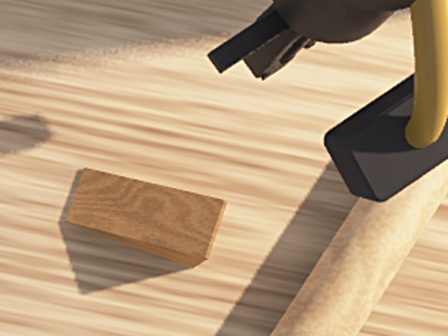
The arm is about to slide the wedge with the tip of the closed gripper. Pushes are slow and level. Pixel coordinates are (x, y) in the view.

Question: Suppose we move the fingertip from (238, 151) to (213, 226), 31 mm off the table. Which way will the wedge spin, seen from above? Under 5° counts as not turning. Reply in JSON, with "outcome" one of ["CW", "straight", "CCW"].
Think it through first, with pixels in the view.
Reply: In the view, it goes mostly down.
The center of mass is at (161, 220). Projected to the push's height, it's at (165, 216).
The push's line passes right of the center of mass.
Pushing down, right of the center of mass, turns it clockwise.
Answer: {"outcome": "CW"}
